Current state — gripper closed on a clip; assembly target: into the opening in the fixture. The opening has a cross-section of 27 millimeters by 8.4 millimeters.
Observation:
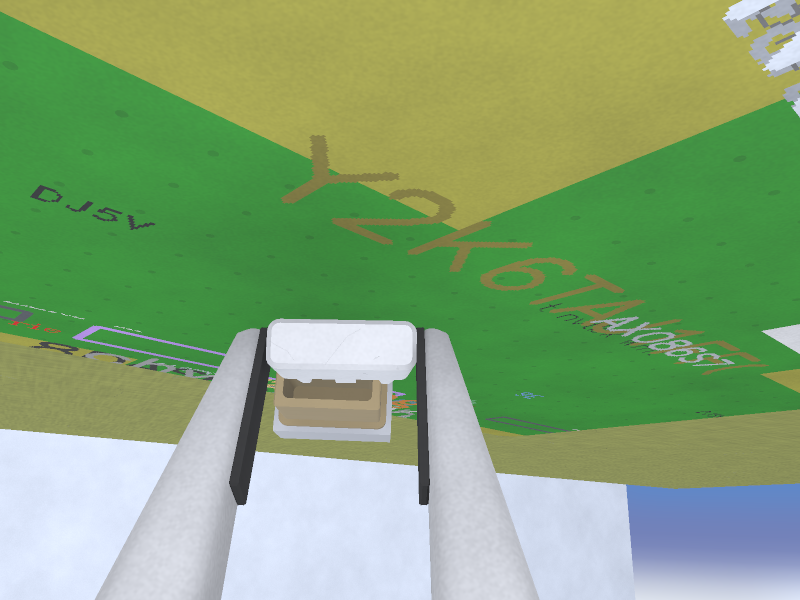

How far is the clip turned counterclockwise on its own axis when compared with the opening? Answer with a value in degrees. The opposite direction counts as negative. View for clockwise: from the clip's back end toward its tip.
2

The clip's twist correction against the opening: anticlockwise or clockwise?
The twist correction is clockwise.

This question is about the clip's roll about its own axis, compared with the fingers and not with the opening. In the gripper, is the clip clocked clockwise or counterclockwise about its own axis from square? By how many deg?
0 degrees

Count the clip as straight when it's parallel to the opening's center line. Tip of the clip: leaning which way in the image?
Left

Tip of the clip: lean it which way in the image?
Right

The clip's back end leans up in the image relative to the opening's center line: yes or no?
no

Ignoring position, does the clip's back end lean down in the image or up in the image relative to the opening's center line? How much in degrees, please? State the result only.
down, 7 degrees

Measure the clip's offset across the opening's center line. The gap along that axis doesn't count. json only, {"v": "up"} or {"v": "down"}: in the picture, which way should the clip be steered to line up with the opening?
{"v": "up"}
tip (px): [346, 369]
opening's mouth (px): [328, 385]
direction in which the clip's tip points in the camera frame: [-0.06, 0.22, 0.97]
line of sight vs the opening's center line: 13 degrees
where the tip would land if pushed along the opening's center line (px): [351, 392]
